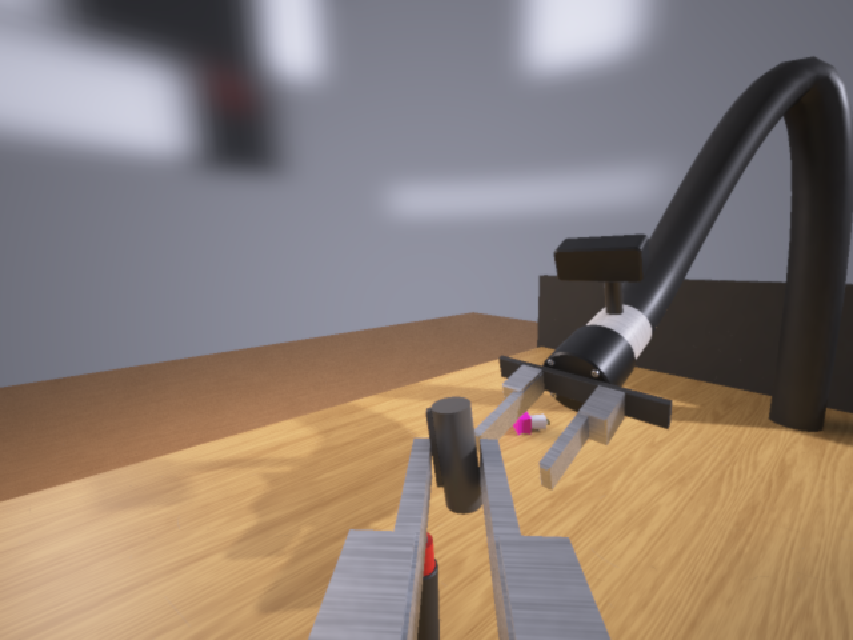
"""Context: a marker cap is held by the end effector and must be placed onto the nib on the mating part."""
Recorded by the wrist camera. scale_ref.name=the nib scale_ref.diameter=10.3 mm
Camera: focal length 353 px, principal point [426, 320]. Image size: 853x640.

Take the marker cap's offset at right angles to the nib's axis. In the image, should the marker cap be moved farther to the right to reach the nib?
No
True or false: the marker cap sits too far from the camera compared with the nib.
True
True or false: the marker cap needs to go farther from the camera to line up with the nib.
False
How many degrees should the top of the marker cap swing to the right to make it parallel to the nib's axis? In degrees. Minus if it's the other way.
+7
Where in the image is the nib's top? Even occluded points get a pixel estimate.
[420, 523]
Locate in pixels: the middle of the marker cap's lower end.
[464, 501]
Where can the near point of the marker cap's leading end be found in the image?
[466, 514]
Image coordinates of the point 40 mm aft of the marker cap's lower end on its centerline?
[451, 408]
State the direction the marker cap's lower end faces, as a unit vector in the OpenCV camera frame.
[0.15, 0.98, 0.15]
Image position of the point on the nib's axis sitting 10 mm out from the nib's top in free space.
[420, 500]
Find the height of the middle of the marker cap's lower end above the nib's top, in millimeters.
5 mm
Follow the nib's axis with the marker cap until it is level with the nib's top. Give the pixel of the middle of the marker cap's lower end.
[464, 512]
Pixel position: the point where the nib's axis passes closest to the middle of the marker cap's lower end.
[420, 511]
